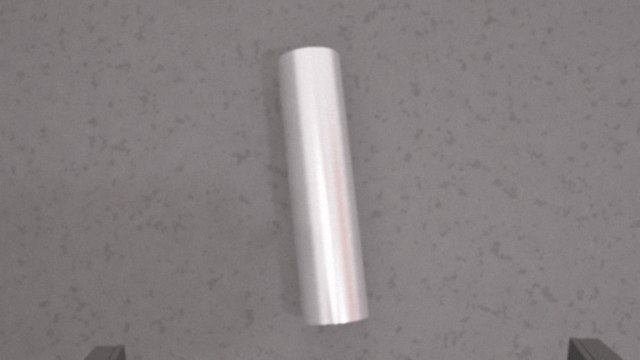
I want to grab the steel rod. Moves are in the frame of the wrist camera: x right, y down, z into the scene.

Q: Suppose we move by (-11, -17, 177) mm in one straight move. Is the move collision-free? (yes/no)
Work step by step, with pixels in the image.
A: Path of the gripper's tip: (346, 351) to (311, 223)
Height above the table: 152 mm to -21 mm
After 156 mm, a finger hits the table at (419, 233).
Answer: no
